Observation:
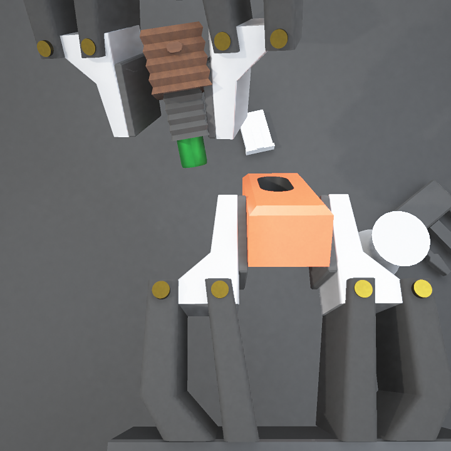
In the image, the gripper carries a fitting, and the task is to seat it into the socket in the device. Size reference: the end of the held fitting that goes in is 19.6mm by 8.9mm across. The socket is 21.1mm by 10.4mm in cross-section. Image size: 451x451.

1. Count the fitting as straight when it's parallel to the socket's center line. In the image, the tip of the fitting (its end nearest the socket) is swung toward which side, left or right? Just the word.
right
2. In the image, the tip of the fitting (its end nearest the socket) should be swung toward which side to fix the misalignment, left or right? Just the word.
left
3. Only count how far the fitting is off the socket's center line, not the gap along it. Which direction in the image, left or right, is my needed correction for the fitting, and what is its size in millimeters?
Right, 27 mm
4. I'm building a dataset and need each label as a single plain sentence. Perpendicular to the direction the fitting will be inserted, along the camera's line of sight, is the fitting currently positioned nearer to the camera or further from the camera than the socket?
It is positioned further from the camera.
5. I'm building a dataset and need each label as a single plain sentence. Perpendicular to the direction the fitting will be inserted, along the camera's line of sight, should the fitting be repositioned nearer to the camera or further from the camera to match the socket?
It should be repositioned nearer to the camera.
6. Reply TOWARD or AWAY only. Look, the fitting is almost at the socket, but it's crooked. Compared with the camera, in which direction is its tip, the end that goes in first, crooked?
TOWARD
